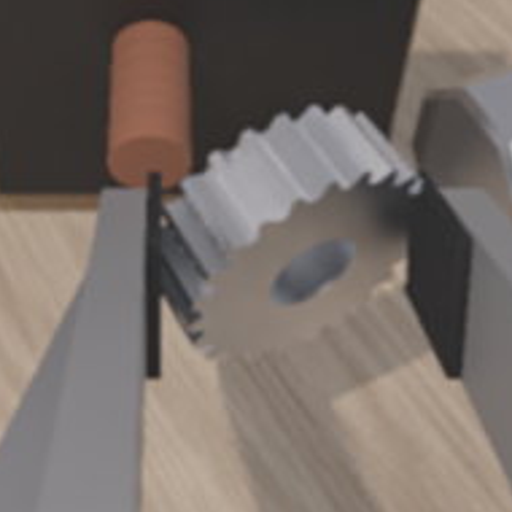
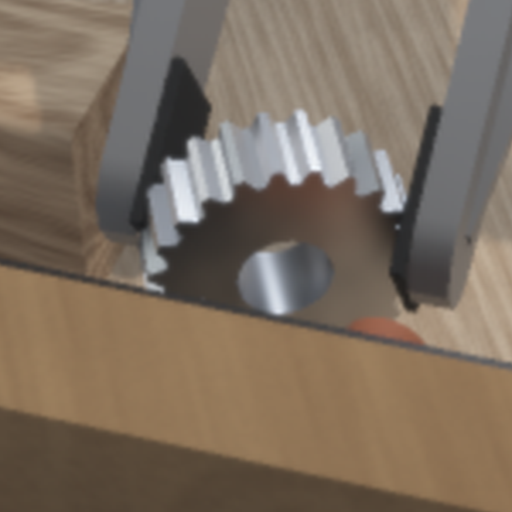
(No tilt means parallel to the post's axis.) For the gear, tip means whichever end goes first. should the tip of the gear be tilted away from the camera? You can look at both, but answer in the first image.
yes

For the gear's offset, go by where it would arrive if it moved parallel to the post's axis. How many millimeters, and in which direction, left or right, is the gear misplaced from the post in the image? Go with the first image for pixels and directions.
14 mm, right

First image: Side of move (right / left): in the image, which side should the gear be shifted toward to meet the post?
Left

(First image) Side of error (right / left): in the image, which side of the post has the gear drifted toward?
Right

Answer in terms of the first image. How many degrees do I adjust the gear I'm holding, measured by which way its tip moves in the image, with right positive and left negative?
27°

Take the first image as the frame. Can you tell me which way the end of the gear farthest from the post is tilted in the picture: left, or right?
Right

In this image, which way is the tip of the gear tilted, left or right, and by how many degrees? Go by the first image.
Left, 27 degrees
